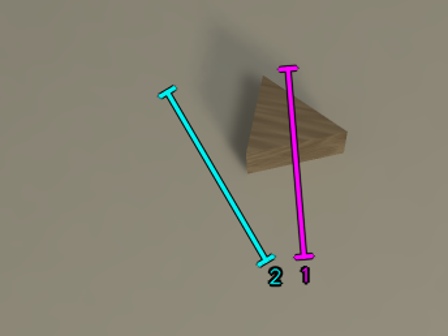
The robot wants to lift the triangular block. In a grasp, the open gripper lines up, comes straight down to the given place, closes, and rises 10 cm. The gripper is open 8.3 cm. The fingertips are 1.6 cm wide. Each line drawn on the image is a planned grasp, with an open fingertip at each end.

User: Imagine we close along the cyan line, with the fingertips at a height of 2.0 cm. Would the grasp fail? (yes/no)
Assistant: yes
